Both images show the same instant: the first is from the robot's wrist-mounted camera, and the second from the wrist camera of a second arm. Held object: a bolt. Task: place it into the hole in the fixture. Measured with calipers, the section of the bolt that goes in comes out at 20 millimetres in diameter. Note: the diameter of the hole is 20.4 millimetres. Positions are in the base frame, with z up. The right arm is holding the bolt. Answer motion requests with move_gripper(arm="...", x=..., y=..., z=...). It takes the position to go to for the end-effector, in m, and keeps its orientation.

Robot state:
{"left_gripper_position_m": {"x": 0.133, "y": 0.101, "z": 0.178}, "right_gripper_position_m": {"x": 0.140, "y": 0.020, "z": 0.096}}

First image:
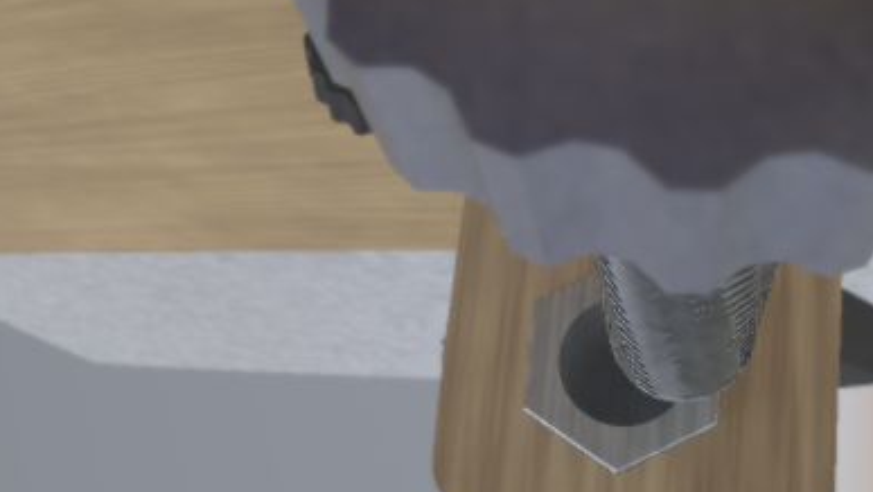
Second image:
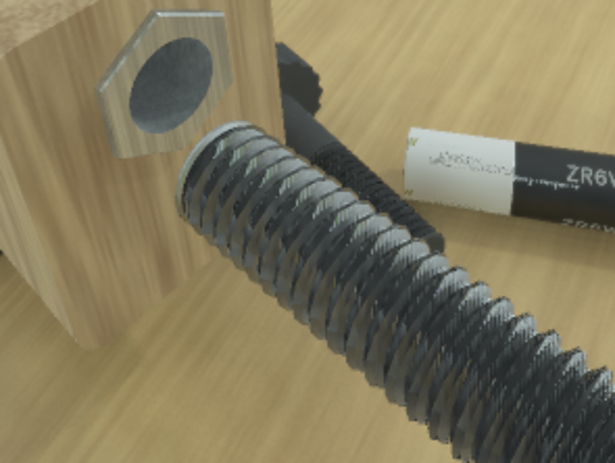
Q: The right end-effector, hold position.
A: move_gripper(arm="right", x=0.140, y=0.020, z=0.096)
